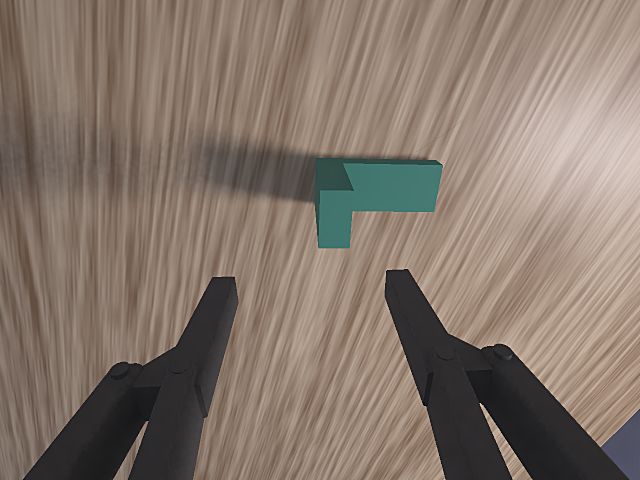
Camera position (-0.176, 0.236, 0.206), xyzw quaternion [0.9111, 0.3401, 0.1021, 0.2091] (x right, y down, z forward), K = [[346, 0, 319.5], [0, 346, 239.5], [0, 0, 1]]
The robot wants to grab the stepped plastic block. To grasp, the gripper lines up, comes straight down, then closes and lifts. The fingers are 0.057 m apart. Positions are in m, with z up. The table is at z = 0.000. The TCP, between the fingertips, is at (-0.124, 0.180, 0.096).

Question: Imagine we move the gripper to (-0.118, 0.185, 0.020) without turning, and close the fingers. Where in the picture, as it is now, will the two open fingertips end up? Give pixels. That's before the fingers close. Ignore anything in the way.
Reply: (272, 215) and (370, 211)

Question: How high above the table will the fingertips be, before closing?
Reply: 0.020 m

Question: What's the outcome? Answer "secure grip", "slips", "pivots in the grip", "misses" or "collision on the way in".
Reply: secure grip

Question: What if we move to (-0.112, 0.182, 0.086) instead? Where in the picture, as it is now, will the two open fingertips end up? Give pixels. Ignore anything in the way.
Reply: (268, 289) and (404, 283)

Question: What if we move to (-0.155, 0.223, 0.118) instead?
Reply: (220, 171) and (441, 164)
